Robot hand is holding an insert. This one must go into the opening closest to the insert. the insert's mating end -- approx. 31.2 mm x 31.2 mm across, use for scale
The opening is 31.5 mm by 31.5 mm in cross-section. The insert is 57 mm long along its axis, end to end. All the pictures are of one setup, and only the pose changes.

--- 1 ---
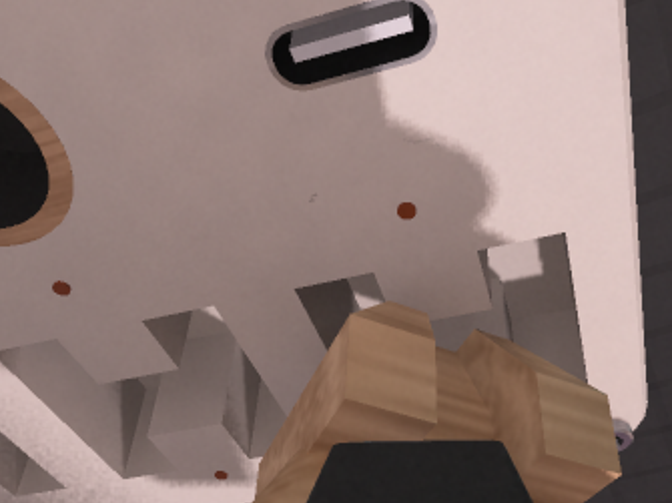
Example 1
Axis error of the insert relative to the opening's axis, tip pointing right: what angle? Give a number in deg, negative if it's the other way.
0
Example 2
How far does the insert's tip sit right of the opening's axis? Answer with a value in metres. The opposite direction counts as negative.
-0.004
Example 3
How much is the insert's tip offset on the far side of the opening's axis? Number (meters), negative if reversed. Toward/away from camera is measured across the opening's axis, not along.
0.001

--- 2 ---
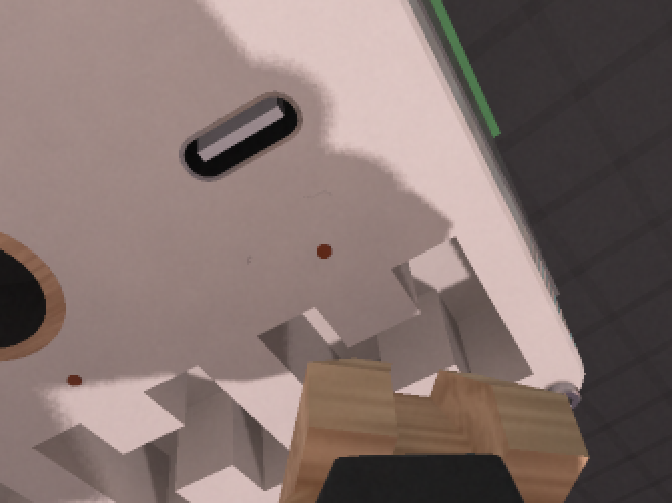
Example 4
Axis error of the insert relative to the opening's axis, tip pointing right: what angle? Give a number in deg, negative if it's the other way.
2
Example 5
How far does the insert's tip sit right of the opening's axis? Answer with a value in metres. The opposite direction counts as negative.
-0.002
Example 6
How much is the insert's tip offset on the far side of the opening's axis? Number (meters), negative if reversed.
-0.002

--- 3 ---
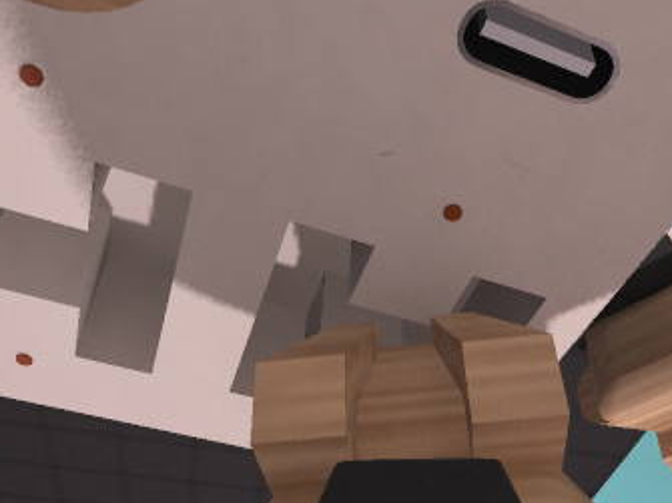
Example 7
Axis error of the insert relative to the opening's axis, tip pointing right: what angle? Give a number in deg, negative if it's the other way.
-3
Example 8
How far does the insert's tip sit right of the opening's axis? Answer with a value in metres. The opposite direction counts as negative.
0.004
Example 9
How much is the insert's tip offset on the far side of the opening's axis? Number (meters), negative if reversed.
0.002

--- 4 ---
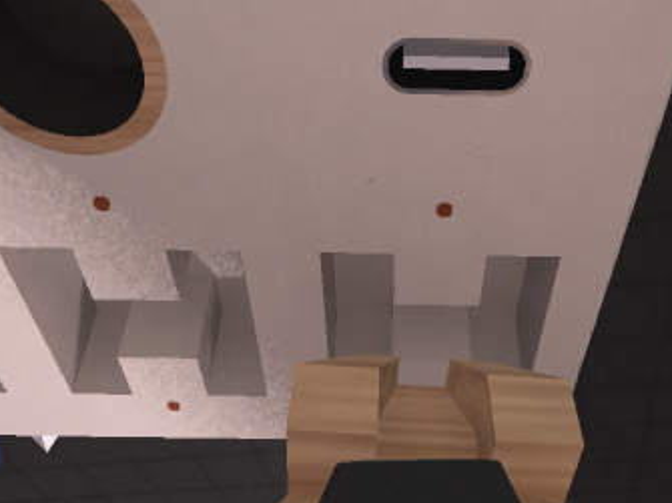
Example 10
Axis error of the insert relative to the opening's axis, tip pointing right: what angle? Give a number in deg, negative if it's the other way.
-1
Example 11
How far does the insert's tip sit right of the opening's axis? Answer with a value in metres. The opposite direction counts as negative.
-0.002
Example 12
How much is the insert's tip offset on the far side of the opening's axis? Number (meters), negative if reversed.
0.000

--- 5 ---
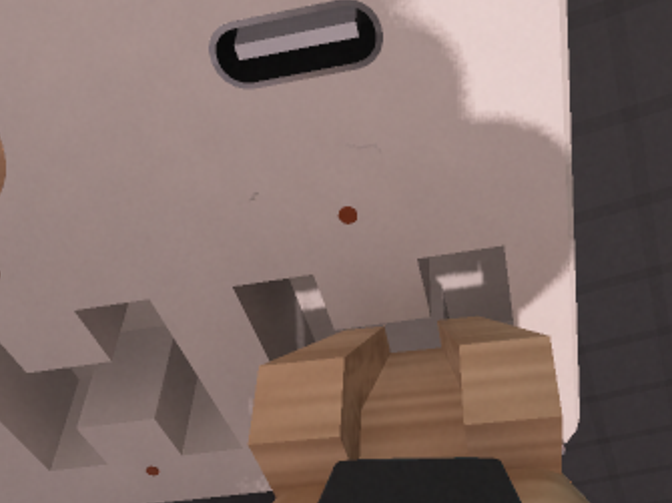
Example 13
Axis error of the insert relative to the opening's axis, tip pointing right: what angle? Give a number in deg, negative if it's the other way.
0
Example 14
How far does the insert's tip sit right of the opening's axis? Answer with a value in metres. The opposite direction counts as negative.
0.003
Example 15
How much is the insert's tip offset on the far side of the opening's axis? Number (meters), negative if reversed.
0.002

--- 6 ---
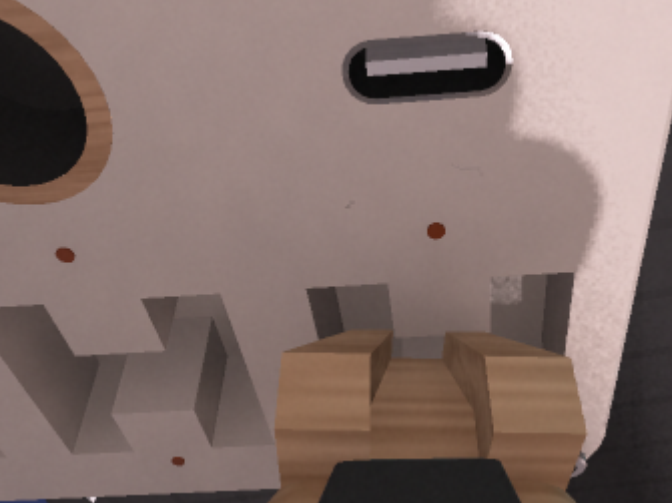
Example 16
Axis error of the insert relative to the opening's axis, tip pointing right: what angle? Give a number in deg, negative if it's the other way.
-1
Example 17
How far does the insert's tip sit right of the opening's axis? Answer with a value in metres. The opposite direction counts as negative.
-0.004
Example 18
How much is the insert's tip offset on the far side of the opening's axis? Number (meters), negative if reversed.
0.000

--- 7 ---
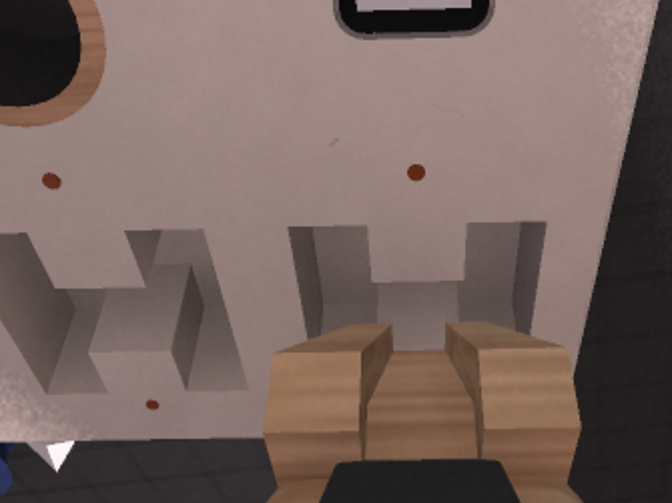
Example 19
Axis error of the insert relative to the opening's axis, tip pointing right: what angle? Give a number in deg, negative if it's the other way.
0
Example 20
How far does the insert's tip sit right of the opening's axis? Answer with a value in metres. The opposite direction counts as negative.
0.000
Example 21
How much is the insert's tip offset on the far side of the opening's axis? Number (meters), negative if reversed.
0.000
